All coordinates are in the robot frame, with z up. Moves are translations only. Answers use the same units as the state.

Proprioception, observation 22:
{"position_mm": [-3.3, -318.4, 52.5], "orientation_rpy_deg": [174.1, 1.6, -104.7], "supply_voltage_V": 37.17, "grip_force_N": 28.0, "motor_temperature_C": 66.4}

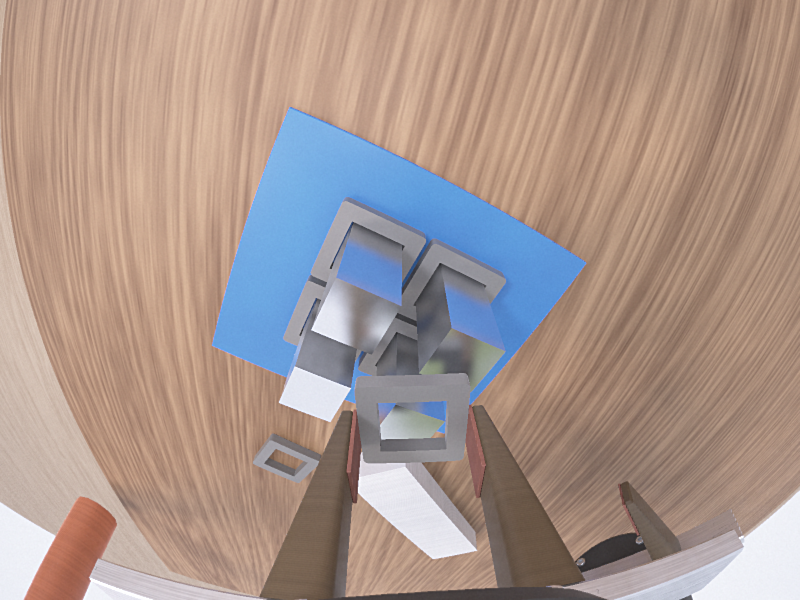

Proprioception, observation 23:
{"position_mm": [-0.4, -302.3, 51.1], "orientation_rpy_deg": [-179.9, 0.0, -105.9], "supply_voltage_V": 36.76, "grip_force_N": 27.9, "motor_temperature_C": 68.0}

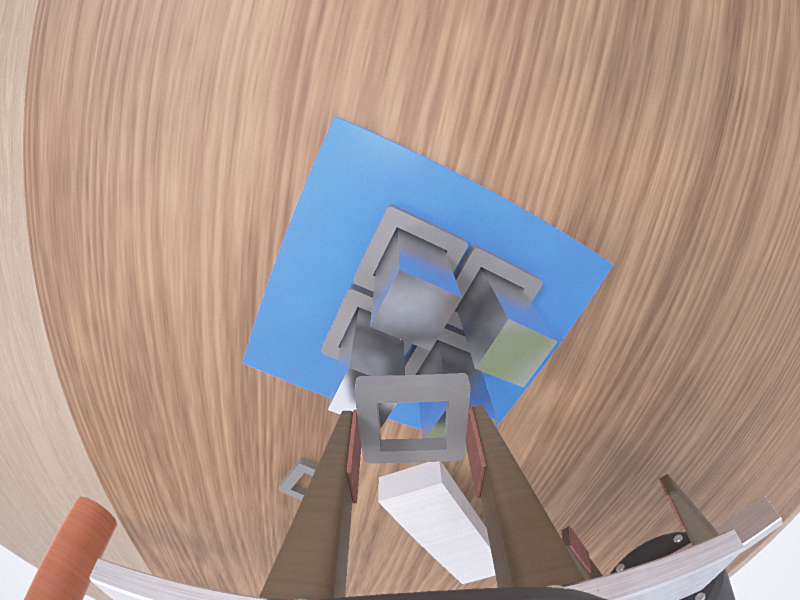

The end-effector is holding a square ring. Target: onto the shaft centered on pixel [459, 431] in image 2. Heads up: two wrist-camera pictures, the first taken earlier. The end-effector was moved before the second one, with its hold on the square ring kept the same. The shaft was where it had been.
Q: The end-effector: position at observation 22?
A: [-3.3, -318.4, 52.5]

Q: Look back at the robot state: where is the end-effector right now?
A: [-0.4, -302.3, 51.1]

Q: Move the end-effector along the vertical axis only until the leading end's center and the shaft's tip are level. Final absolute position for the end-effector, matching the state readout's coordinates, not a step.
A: [-0.4, -302.3, 45.8]

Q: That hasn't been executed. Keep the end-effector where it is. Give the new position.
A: [-0.4, -302.3, 51.1]
